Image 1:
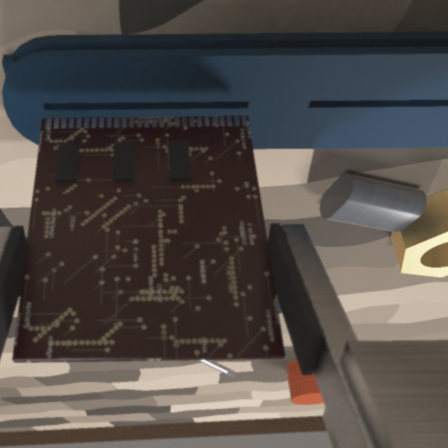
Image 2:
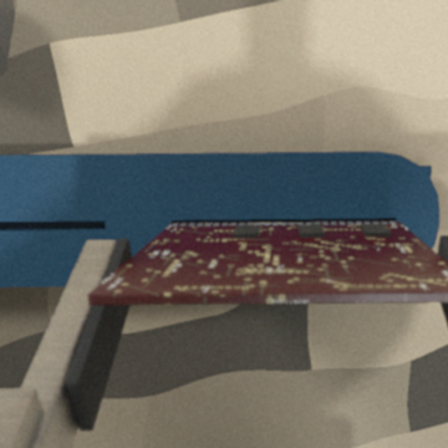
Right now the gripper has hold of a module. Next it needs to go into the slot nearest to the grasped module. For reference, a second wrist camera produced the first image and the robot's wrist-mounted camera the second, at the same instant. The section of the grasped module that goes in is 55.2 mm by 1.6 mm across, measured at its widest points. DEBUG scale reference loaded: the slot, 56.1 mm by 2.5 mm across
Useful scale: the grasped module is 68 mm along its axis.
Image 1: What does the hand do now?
It's lined up and straight, so guide it straight in.
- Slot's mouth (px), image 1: (146, 105)
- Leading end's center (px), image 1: (145, 118)
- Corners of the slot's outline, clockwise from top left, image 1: (42, 103), (249, 101), (247, 108), (44, 110)
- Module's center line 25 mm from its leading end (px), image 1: (146, 191)
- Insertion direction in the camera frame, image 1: [-0.01, -0.87, 0.50]
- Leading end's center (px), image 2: (285, 225)
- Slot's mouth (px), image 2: (284, 223)
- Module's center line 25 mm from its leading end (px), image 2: (285, 244)
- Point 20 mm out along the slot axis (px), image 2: (284, 237)
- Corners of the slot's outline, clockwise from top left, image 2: (171, 220), (396, 217), (396, 227), (172, 229)
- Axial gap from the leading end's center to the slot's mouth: 5 mm
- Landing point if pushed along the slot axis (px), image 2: (285, 223)
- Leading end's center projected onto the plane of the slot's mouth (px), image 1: (145, 106)
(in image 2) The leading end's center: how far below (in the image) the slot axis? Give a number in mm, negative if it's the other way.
0
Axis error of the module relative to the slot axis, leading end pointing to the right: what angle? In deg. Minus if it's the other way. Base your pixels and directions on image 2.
0
